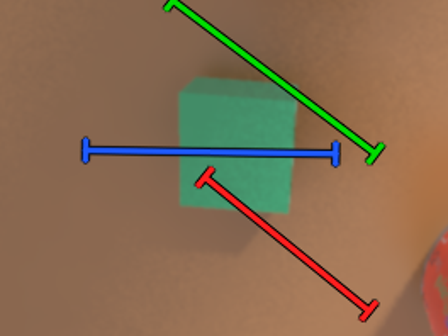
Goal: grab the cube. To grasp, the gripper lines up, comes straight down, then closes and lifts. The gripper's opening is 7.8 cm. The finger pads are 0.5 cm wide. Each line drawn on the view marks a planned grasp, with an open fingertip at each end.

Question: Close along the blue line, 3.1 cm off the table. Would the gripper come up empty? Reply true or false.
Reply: false
